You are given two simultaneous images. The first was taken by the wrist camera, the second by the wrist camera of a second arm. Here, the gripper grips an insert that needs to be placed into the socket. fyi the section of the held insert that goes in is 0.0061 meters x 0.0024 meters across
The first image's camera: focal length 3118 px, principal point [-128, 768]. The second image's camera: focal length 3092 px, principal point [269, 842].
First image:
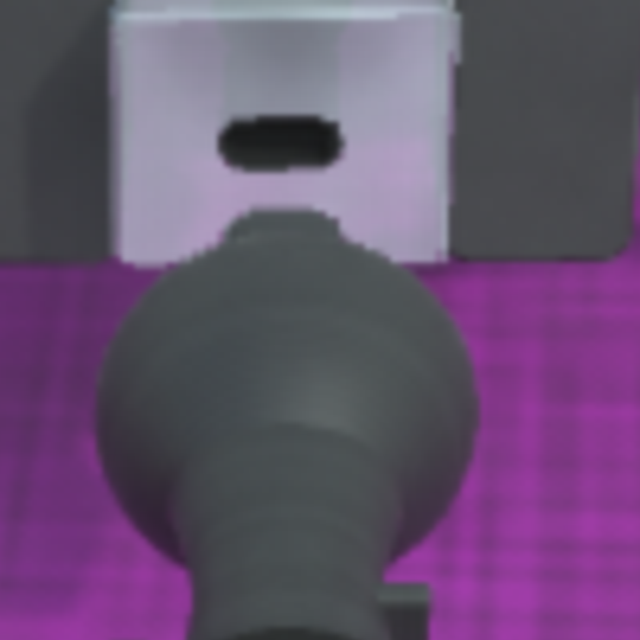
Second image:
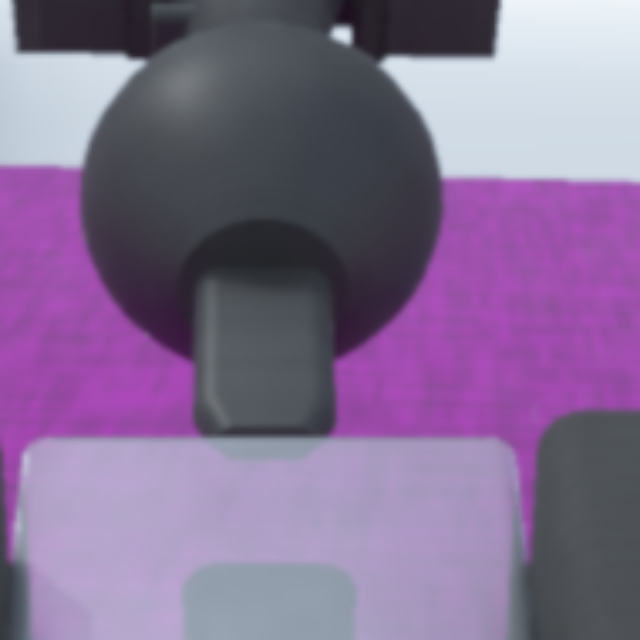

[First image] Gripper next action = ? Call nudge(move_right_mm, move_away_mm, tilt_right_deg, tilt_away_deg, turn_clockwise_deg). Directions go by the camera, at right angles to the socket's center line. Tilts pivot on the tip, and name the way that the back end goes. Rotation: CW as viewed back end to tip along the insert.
nudge(-0.2, 0.1, -1, 0, 0)
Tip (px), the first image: [282, 222]
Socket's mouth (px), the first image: [280, 144]
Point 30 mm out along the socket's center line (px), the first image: [276, 378]
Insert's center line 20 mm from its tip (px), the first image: [284, 390]
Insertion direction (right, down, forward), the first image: [0.12, -0.53, 0.84]
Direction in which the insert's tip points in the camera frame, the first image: [0.11, -0.53, 0.84]
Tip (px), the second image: [265, 442]
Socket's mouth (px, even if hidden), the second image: [269, 597]
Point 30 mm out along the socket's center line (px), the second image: [269, 237]
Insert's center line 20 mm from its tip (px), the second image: [261, 223]
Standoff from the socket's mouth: 11.4 mm
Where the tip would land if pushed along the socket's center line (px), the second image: [265, 594]
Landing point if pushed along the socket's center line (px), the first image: [283, 142]
